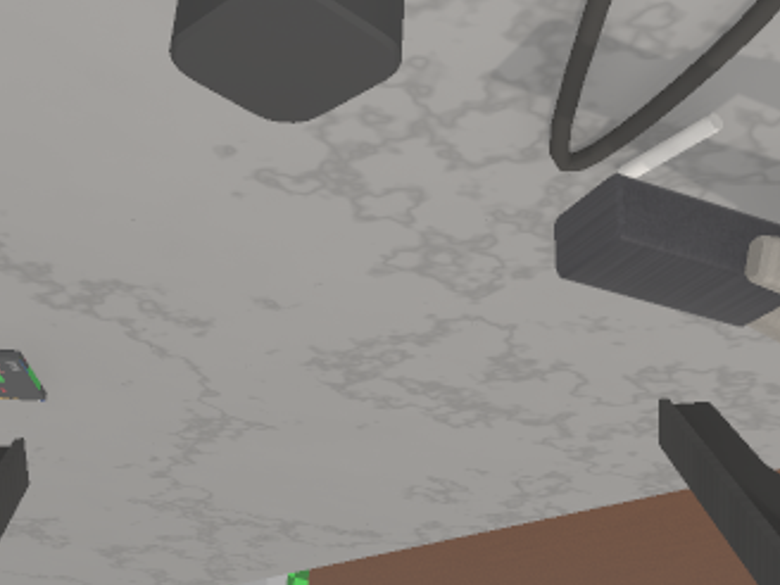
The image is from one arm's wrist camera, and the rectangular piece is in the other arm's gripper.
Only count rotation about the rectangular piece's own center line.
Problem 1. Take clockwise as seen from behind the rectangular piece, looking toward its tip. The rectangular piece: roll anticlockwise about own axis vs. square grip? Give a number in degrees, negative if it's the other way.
-24

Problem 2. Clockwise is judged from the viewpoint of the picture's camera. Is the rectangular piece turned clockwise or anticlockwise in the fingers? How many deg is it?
Anticlockwise, 24 degrees

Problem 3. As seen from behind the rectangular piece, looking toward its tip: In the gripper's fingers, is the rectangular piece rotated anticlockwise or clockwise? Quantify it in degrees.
Clockwise, 24 degrees
